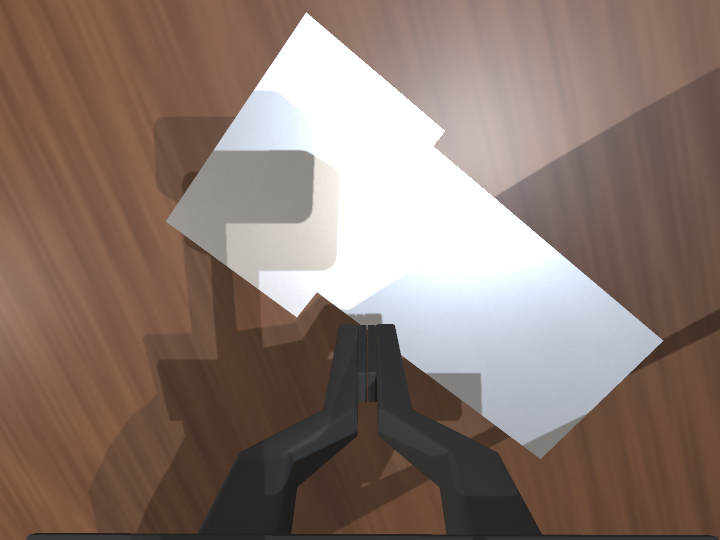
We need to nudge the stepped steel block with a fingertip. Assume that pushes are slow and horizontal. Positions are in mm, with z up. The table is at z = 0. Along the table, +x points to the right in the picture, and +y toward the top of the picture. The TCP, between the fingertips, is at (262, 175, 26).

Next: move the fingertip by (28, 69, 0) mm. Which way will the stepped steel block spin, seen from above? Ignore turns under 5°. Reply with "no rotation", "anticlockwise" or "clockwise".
no rotation

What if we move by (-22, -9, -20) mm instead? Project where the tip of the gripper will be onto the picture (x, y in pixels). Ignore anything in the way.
(299, 339)

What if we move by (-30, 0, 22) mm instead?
(231, 377)
